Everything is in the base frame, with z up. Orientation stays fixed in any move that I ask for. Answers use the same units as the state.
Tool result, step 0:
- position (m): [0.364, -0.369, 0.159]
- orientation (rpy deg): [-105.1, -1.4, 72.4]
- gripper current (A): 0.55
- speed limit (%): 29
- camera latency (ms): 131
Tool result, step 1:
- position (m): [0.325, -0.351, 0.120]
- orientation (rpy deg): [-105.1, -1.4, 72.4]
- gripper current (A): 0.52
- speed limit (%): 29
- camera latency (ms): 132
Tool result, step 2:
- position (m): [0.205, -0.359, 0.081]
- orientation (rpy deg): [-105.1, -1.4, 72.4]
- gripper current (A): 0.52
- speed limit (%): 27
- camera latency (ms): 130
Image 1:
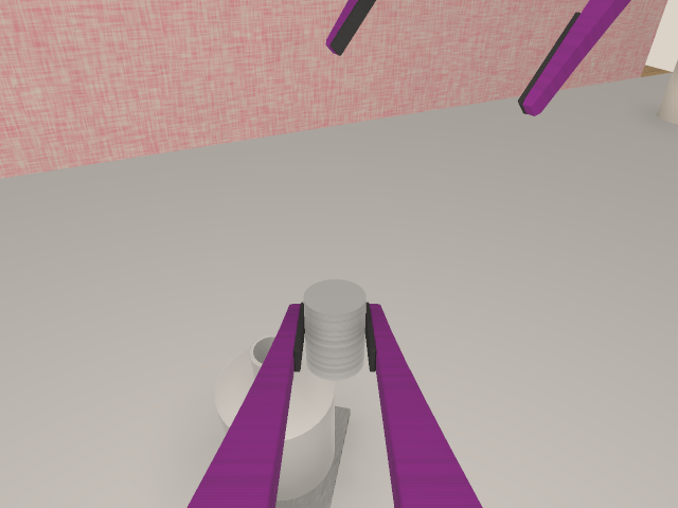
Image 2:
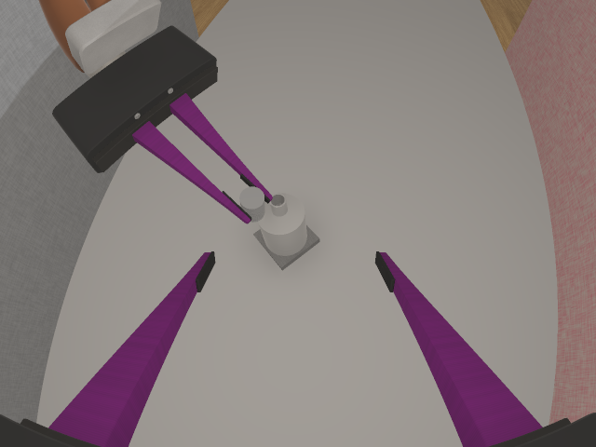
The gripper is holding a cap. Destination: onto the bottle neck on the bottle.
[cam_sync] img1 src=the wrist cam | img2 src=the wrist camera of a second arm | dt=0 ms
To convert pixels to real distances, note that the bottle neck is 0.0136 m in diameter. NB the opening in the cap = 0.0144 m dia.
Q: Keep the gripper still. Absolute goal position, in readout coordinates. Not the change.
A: [0.205, -0.359, 0.081]
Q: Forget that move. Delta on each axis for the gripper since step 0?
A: [-0.159, 0.010, -0.078]
